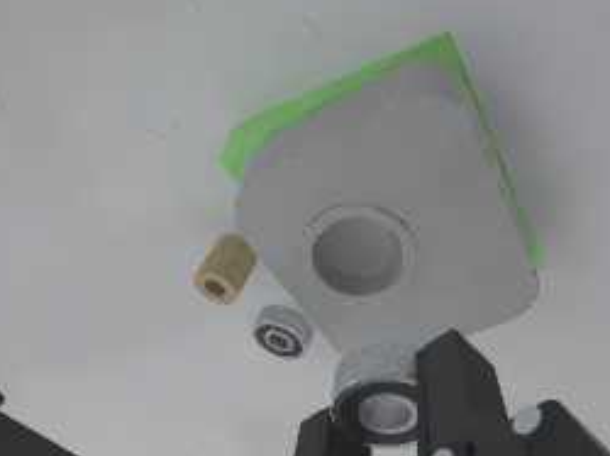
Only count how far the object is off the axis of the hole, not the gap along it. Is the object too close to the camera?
Yes.

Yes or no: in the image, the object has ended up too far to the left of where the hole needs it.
No
